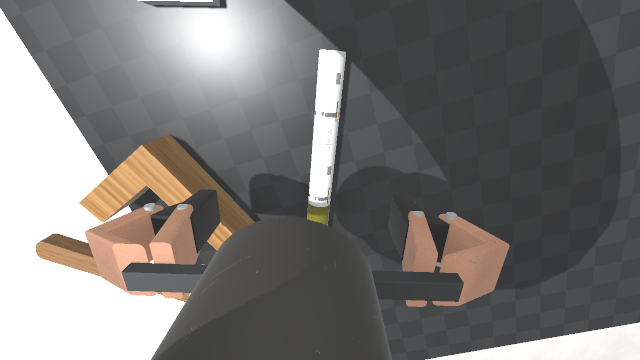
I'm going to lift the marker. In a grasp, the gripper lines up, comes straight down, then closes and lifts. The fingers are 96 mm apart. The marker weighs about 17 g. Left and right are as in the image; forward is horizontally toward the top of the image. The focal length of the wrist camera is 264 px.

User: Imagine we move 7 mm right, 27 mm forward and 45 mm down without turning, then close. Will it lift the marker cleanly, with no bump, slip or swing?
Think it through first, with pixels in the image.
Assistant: Open fingertips: (248, 139) and (389, 143)
Their height above the table: 6 mm
Way in: clear.
The fingers overlap it by 10 mm from their tips.
Width at the pads: 15 mm
Once gripped, the pads press on it head-on.
Weight: about 17 g
Center of mass: (322, 163), 15 mm horizontally from the middle of where it's gripped
The pads can hold that.
Answer: Yes

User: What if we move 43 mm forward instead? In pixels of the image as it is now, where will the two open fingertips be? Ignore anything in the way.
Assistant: (206, 130) and (398, 135)

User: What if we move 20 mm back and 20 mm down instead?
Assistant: (234, 219) and (380, 223)

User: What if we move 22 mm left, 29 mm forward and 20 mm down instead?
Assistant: (187, 147) and (350, 151)

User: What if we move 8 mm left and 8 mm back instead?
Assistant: (206, 219) and (374, 224)
